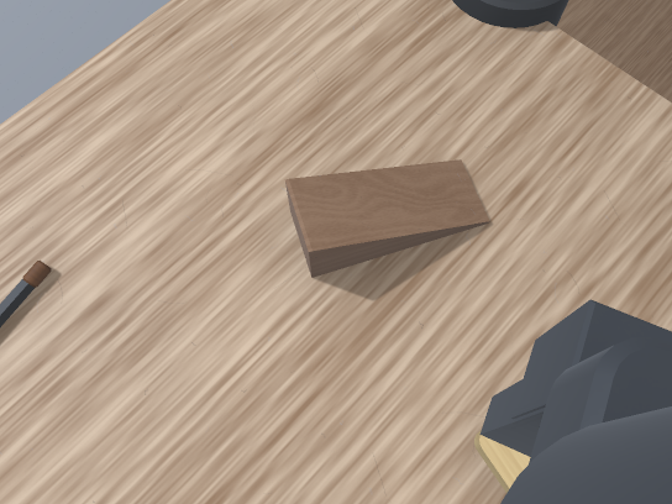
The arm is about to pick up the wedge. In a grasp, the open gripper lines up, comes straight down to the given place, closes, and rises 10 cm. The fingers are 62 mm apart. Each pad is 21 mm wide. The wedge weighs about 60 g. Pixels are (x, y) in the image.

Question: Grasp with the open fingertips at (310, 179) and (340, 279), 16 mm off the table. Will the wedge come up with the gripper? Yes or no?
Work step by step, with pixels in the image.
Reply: Way in: clear.
The fingers overlap it by 24 mm from their tips.
Width at the pads: 42 mm
Once gripped, the pads press on it head-on.
Weight: about 60 g
Center of mass: (364, 215), 24 mm horizontally from the middle of where it's gripped
The pads can hold that.
Answer: Yes
